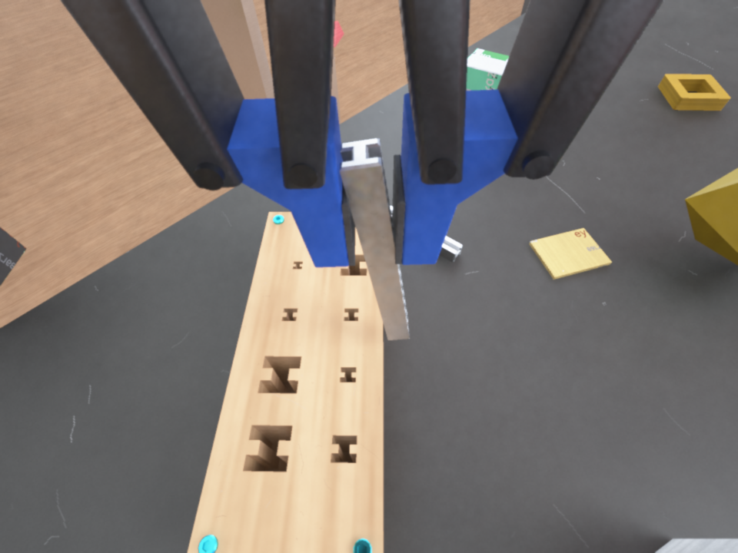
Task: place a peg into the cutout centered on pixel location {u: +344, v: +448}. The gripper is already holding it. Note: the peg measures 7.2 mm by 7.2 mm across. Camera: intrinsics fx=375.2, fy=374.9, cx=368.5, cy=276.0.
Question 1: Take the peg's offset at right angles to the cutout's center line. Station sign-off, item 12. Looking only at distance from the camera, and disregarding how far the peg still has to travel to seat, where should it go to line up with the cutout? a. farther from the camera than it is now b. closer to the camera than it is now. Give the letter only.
b

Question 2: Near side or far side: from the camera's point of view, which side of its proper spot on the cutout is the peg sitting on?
Far side

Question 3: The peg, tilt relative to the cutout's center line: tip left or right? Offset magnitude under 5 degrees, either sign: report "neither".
Right

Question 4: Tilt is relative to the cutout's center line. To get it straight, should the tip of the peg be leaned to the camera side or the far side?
Lean it 2° to the camera side.

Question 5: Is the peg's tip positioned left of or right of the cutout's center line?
Right

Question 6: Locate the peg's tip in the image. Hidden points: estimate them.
(398, 330)

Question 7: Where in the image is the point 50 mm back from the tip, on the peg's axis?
(378, 240)

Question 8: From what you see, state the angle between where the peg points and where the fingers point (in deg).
7 degrees

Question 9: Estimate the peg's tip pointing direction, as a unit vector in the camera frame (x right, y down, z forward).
[0.16, 0.54, 0.83]

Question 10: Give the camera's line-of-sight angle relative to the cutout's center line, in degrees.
12 degrees

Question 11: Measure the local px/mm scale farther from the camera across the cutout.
3.5

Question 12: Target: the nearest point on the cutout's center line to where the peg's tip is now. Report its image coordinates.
(341, 443)

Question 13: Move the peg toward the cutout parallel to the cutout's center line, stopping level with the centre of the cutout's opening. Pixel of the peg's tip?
(397, 339)

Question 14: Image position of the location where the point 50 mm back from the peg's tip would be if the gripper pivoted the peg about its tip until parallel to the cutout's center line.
(405, 232)

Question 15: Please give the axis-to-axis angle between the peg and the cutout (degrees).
7 degrees
